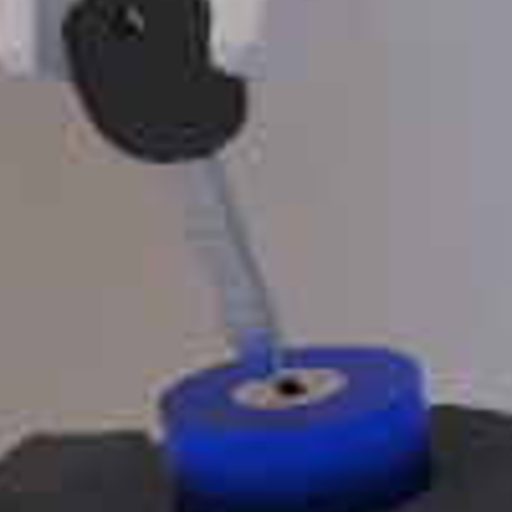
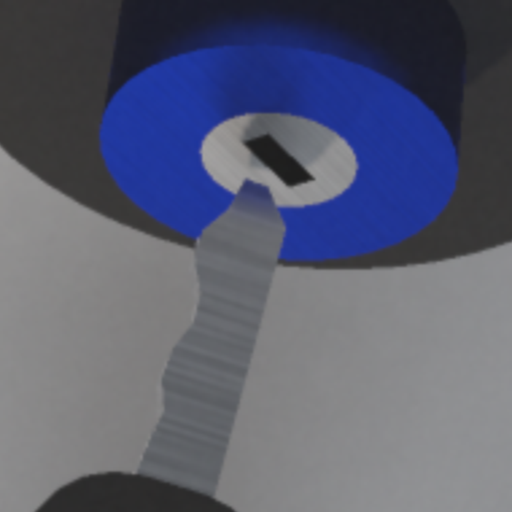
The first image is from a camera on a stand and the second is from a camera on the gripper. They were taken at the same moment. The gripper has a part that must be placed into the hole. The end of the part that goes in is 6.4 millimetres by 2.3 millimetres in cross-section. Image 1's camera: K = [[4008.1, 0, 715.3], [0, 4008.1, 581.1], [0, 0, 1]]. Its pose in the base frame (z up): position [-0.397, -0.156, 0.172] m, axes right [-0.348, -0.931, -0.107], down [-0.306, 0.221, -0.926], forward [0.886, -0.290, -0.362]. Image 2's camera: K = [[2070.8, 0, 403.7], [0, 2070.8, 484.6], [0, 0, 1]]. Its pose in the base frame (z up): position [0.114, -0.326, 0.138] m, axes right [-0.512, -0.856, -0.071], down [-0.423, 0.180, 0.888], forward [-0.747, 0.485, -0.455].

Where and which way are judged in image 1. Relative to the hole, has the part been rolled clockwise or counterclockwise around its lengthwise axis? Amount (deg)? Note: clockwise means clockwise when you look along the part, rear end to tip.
Counterclockwise, 41 deg
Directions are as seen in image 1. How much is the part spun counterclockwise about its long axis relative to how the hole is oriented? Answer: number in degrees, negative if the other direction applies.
41
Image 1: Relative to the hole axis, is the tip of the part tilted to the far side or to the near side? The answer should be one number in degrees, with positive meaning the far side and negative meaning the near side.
4
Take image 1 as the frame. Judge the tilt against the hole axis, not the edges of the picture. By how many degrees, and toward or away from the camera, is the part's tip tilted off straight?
4 degrees, away from the camera.
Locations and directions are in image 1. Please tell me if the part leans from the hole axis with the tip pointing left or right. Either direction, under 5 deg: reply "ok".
Right
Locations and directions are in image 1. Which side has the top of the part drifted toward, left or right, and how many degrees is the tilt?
Left, 10°
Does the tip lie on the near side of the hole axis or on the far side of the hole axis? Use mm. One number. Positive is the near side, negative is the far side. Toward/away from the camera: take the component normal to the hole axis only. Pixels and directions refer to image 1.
1
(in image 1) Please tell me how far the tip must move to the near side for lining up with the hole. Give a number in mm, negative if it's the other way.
-1
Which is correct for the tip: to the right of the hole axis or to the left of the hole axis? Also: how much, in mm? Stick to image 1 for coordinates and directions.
Left, 2 mm
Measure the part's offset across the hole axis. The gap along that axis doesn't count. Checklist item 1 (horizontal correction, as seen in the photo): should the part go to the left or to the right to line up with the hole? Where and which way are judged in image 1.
Right
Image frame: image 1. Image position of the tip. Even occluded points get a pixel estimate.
(266, 375)
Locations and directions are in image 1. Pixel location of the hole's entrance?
(289, 388)
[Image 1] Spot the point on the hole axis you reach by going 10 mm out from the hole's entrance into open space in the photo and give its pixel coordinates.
(275, 299)
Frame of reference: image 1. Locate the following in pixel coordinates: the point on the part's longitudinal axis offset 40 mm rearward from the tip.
(141, 33)
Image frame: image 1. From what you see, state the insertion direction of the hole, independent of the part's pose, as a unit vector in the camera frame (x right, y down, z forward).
[0.11, 0.93, 0.36]
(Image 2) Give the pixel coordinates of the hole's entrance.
(279, 160)
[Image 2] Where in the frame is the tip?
(253, 187)
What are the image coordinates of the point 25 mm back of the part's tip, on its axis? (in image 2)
(174, 476)
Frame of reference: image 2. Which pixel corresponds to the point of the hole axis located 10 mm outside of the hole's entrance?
(266, 266)
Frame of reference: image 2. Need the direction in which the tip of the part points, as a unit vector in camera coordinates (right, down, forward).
[0.22, -0.92, 0.33]
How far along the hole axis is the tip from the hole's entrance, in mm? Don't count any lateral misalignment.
2 mm
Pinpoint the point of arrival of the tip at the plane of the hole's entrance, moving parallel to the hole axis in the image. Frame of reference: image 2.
(255, 168)
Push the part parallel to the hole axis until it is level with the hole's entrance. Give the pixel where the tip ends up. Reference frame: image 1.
(269, 392)
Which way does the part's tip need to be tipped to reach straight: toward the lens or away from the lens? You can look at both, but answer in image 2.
Away from the lens, by 8°.
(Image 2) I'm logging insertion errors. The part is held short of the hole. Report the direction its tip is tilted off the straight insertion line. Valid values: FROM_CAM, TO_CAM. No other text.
TO_CAM
